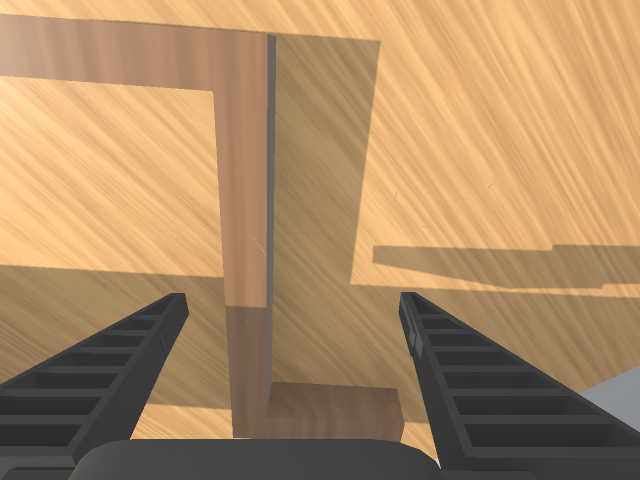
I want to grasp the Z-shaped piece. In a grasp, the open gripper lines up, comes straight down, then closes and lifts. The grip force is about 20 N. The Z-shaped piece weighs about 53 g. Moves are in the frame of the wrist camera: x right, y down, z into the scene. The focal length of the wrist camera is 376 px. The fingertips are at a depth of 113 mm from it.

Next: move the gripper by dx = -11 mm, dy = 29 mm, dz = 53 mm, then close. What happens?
It's held firmly, and lifts cleanly.

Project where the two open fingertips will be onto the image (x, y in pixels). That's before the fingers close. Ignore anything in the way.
(204, 349) and (349, 349)

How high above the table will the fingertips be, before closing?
7 mm

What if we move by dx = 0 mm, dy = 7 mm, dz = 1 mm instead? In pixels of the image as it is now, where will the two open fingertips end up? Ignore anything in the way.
(188, 326) and (398, 325)

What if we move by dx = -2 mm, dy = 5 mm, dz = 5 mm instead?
(185, 316) and (388, 315)

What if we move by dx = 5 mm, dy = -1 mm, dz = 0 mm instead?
(204, 300) and (416, 300)

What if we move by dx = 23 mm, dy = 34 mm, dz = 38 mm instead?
(276, 371) and (435, 370)
